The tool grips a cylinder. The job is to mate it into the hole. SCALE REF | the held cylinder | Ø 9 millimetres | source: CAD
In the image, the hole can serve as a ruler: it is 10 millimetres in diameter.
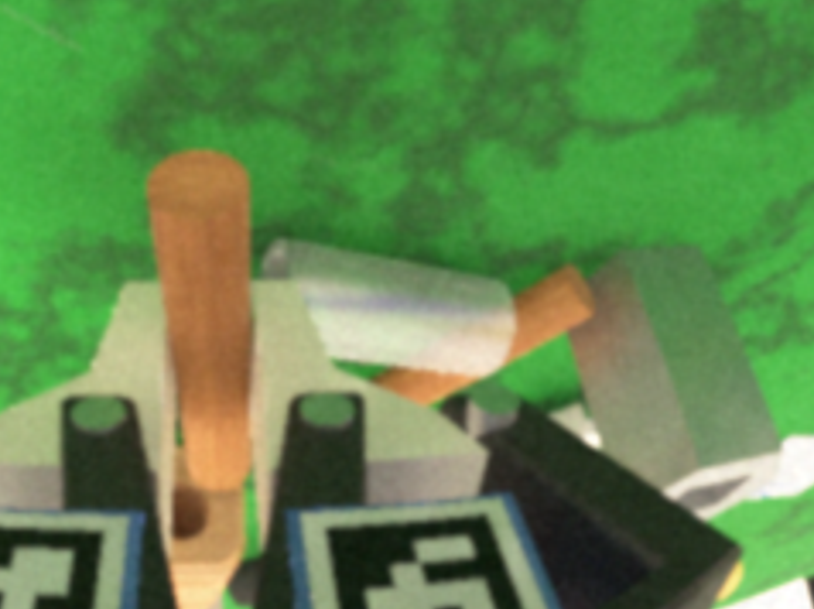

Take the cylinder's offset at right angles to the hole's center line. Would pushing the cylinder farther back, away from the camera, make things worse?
Yes
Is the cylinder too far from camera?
Yes
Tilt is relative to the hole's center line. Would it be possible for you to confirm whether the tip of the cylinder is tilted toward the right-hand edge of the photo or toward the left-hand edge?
It is tilted toward the right-hand edge.
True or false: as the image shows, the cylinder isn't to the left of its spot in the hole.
True
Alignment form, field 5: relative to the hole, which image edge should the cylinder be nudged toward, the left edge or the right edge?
Left edge
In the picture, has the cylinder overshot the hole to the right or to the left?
It has overshot to the right.
